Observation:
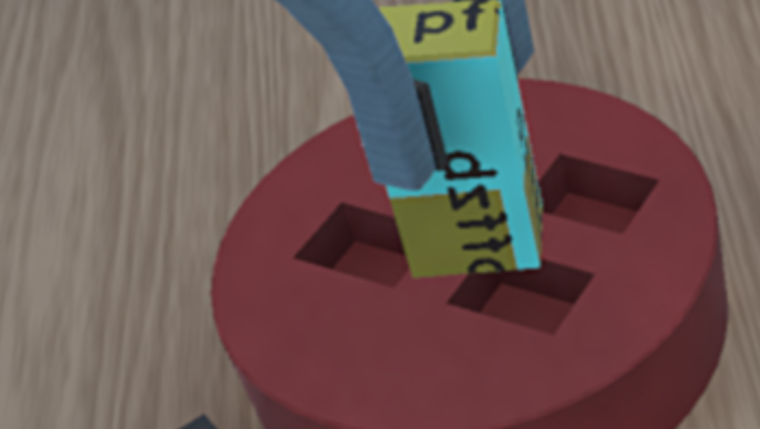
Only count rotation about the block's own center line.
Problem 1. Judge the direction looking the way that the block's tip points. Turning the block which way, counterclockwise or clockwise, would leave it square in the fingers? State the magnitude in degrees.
clockwise, 26°

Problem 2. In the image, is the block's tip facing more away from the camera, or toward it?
away
